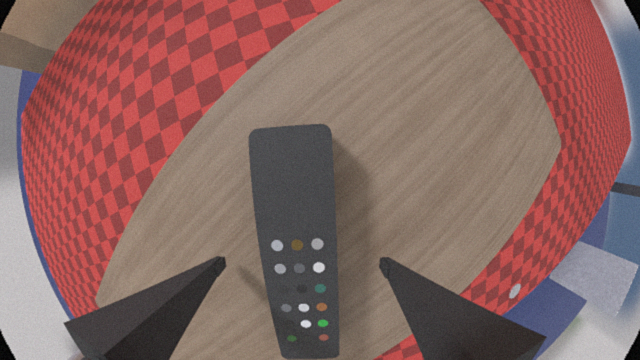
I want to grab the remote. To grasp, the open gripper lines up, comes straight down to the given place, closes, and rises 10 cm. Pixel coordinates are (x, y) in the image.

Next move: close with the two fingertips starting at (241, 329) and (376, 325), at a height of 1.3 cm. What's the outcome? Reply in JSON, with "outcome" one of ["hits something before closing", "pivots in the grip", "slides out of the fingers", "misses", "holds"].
{"outcome": "holds"}
